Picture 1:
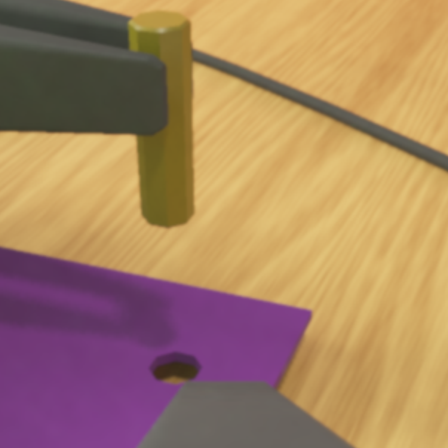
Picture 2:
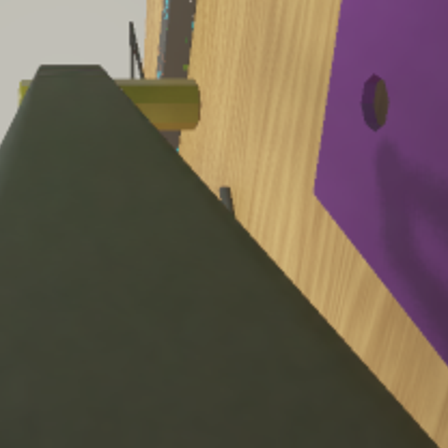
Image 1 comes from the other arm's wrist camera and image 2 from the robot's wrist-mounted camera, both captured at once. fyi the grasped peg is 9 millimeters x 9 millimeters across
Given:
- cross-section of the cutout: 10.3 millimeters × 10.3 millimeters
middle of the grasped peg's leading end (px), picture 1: [168, 216]
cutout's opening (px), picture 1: [175, 367]
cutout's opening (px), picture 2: [374, 102]
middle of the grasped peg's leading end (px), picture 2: [195, 104]
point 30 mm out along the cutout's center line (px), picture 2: [216, 103]
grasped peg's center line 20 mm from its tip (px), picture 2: [89, 104]
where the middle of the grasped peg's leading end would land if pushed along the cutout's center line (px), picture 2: [375, 103]
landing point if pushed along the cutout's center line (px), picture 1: [174, 367]
